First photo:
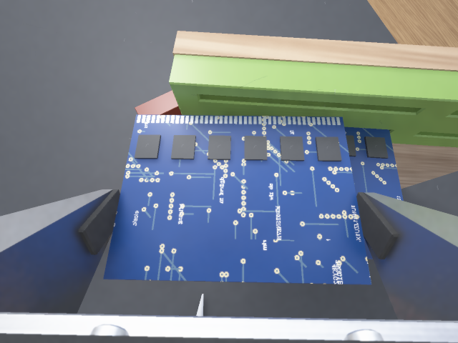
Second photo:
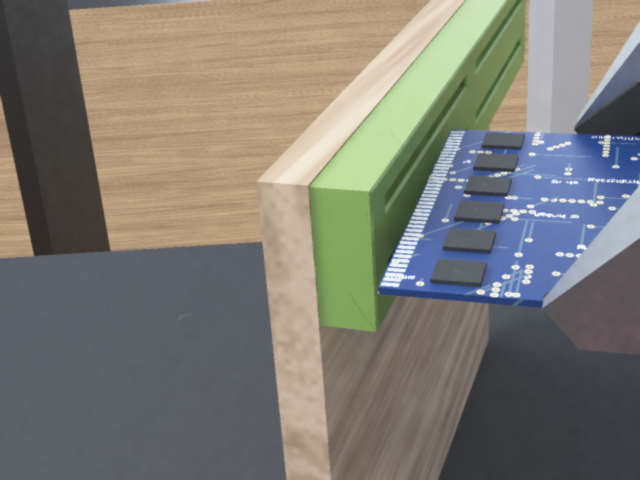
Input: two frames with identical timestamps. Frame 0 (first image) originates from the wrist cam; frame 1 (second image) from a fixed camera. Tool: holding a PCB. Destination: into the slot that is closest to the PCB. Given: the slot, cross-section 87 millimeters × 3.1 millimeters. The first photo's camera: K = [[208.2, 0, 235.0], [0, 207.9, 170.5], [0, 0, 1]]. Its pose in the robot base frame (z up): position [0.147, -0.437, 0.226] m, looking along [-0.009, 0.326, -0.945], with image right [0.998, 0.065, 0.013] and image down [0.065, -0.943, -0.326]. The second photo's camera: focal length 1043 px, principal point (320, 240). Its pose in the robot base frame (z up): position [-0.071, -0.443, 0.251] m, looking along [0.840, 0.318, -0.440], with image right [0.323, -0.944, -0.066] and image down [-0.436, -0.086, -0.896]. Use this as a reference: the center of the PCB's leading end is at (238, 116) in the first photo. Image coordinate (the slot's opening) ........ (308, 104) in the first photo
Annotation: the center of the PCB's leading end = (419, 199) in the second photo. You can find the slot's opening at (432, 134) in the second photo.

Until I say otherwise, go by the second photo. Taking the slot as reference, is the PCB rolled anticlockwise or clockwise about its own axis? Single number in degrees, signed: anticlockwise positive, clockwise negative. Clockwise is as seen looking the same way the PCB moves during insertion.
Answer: +1

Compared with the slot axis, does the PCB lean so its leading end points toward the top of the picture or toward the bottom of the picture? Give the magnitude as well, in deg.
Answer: 1° down

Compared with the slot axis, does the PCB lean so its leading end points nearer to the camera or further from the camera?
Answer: Nearer

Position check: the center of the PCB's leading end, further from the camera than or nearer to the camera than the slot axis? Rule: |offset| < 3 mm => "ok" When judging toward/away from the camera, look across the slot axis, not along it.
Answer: Nearer
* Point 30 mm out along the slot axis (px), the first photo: (313, 176)
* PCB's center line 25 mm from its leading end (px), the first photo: (237, 173)
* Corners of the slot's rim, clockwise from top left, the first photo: (200, 95), (421, 109), (414, 114), (201, 100)
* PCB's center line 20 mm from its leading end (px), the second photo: (506, 204)
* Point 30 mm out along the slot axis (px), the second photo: (551, 140)
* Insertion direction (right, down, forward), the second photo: [-0.94, -0.09, 0.32]
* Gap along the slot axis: 3.5 mm
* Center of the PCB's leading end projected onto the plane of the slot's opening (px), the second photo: (405, 198)
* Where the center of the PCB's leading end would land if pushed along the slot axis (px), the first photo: (239, 109)
